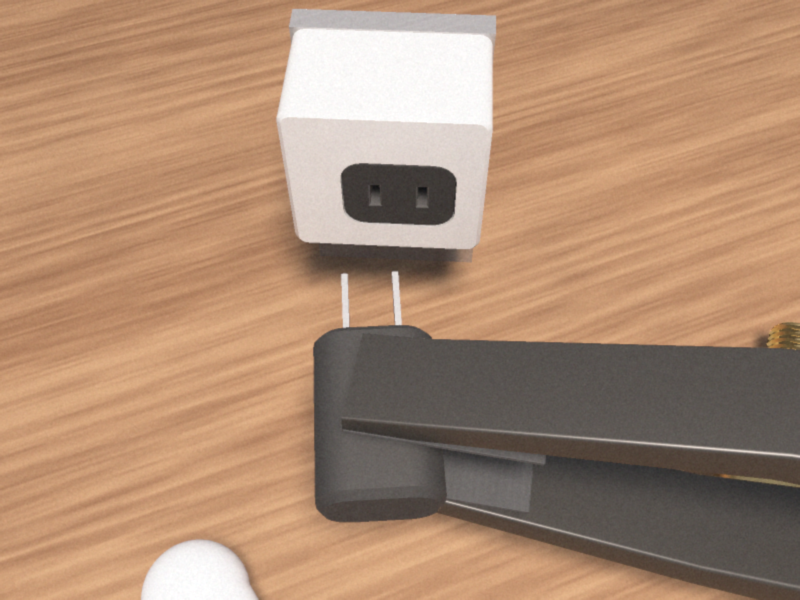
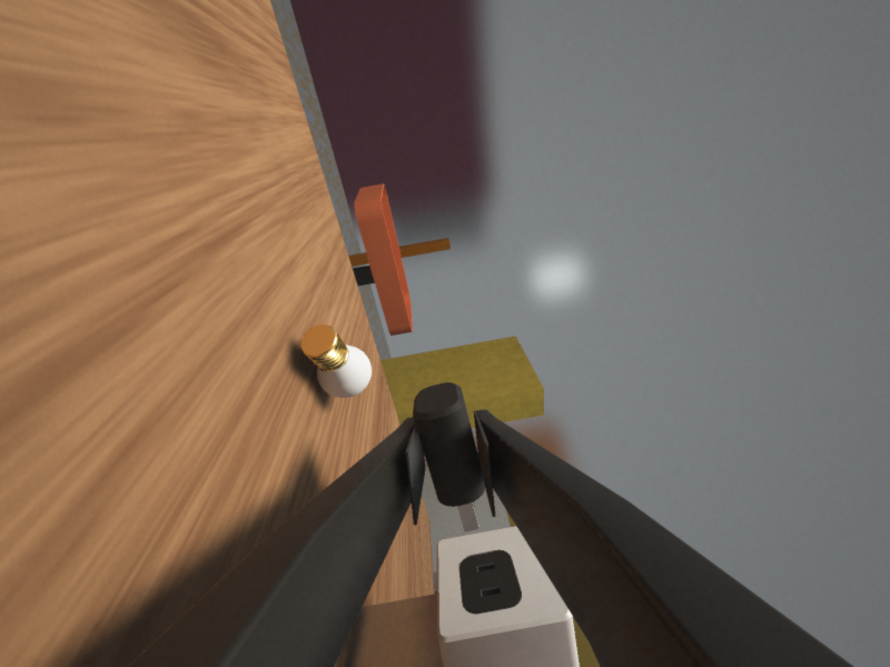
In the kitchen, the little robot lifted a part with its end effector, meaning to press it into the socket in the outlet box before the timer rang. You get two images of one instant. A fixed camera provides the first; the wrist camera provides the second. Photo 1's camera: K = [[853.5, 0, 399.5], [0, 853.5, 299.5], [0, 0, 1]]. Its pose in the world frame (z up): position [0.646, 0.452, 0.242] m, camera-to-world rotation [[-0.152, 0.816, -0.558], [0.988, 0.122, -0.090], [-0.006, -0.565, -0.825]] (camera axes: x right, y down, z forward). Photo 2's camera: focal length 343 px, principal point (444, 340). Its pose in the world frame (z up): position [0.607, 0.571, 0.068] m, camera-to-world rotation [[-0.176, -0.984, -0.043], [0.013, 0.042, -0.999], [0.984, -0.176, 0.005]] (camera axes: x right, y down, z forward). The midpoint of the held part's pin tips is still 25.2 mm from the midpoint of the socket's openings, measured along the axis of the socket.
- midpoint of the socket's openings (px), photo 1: (398, 196)
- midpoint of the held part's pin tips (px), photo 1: (369, 278)
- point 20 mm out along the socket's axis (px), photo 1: (393, 255)
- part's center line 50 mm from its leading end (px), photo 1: (379, 467)
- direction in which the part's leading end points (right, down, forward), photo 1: [-0.06, -0.86, 0.50]
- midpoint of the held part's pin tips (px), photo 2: (470, 518)
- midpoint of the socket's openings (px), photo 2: (488, 578)
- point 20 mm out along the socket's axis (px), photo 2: (480, 537)
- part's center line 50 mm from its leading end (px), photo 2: (442, 418)
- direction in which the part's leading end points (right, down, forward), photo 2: [0.24, 0.94, 0.25]
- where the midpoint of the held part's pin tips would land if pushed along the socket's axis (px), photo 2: (479, 569)
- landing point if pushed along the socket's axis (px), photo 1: (377, 203)

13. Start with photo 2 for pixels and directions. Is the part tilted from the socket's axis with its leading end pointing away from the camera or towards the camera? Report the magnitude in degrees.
away, 7°

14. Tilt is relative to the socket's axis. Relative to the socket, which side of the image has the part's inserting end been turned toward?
Right

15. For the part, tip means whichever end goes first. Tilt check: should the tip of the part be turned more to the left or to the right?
left

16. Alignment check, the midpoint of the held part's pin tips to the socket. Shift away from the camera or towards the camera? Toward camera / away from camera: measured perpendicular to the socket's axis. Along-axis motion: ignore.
towards

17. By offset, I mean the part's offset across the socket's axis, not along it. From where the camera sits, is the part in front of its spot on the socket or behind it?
behind

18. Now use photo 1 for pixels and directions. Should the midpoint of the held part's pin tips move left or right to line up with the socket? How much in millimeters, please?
right, 5.6 mm

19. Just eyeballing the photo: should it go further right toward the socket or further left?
It should go further right.

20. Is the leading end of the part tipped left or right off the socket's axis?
left
